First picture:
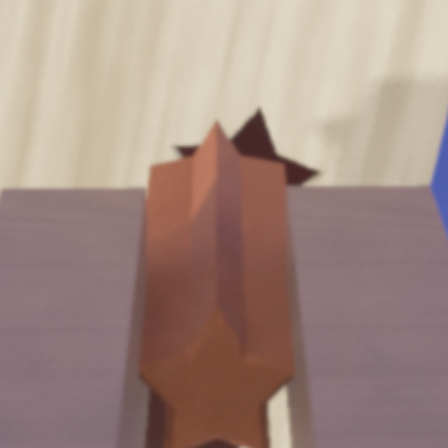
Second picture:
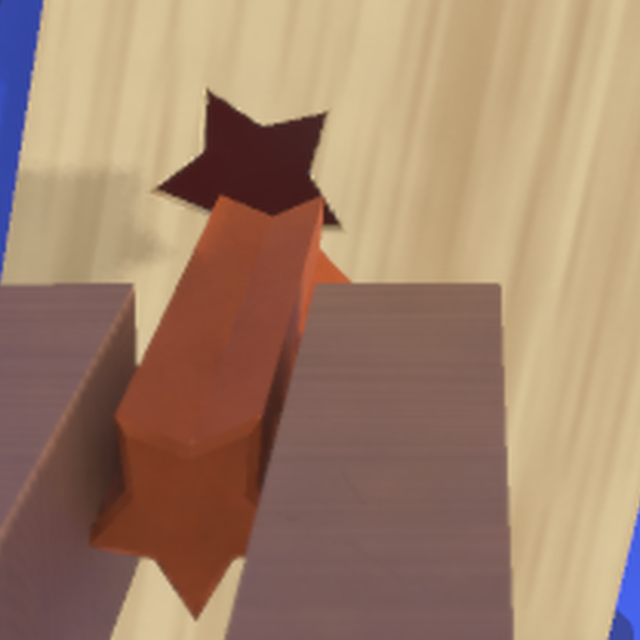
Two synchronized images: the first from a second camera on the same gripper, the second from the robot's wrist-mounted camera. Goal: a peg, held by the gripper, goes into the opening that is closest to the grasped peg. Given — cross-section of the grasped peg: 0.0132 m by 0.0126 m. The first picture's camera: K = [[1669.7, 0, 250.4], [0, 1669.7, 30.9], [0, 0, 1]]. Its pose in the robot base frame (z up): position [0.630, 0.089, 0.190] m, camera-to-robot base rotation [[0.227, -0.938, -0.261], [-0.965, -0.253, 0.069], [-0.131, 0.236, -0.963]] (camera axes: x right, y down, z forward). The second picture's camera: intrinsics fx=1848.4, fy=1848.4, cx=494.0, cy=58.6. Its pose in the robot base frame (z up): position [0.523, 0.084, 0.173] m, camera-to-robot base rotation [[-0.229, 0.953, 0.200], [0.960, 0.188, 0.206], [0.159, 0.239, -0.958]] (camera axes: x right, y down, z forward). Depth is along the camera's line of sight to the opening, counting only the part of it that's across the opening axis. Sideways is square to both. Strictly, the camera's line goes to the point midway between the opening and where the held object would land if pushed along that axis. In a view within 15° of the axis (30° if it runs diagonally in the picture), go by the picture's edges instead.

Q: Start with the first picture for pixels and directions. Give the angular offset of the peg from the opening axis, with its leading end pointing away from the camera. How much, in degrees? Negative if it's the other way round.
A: 0
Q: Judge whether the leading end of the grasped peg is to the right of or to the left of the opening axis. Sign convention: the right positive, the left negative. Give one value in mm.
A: -2.8
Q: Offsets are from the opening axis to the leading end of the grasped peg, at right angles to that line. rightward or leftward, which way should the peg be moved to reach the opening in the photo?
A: rightward
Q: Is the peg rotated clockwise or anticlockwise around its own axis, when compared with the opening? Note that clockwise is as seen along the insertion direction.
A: Anticlockwise
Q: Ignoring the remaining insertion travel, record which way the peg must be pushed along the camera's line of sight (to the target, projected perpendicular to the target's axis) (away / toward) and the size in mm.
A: Away, 3.8 mm
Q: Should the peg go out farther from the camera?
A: Yes
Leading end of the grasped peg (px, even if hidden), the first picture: (217, 183)
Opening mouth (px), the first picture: (244, 183)
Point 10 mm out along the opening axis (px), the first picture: (246, 219)
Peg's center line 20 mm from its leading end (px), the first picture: (217, 263)
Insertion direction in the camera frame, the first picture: [-0.02, -0.27, 0.96]
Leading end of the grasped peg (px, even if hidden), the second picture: (274, 261)
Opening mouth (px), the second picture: (251, 181)
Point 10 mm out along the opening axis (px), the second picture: (236, 216)
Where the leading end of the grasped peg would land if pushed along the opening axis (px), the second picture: (287, 224)
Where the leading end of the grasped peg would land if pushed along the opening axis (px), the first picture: (217, 150)
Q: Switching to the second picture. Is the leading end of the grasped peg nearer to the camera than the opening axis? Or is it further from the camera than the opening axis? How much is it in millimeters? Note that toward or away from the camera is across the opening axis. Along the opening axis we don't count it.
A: 2.5 mm further
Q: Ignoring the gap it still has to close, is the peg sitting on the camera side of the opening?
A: No
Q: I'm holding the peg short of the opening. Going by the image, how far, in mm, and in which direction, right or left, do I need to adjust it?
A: 4.0 mm, left
